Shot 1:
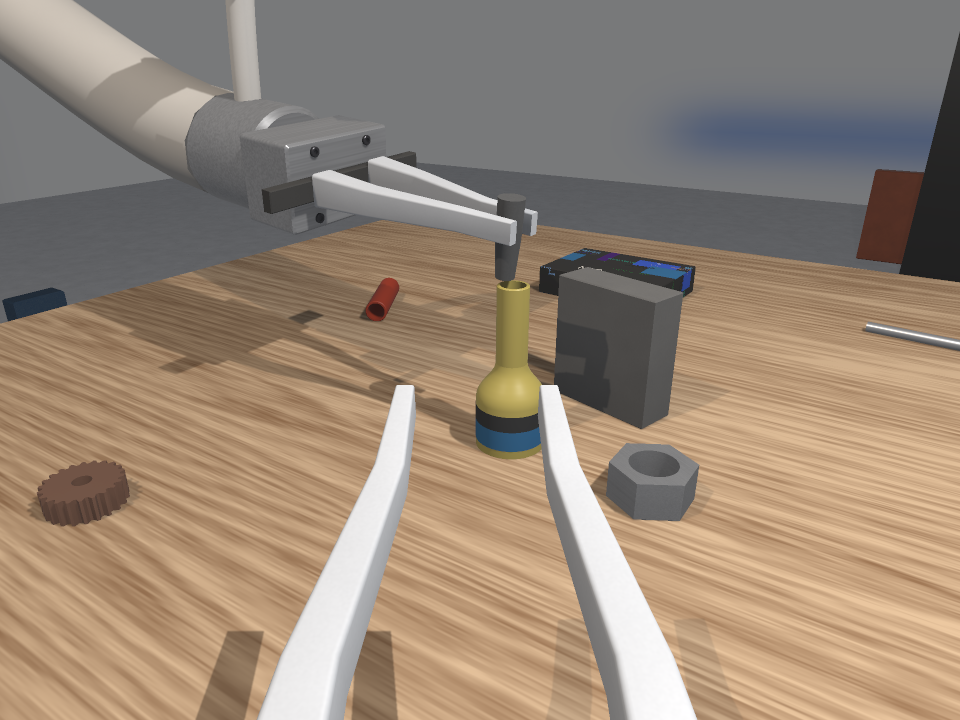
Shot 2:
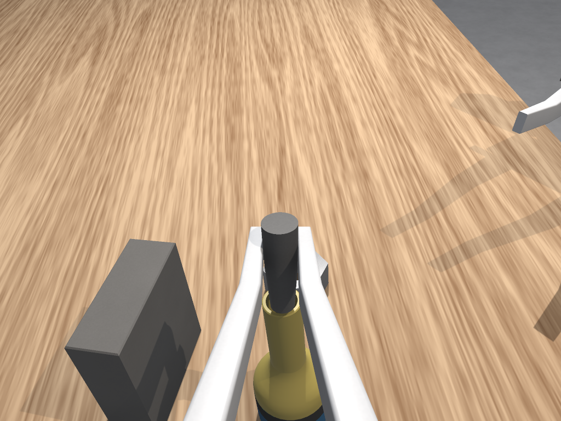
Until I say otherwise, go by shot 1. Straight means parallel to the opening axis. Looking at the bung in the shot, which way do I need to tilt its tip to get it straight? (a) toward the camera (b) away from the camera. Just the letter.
a

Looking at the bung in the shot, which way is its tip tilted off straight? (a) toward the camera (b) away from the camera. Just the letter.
b

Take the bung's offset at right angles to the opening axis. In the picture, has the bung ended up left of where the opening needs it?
Yes

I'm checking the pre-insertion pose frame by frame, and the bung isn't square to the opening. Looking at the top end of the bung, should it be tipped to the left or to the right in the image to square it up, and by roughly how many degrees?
To the left, about 4°

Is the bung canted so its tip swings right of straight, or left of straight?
Left

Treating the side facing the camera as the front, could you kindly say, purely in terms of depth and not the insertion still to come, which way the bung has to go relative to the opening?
Toward the front

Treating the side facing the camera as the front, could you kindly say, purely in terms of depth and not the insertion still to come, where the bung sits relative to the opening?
Behind it
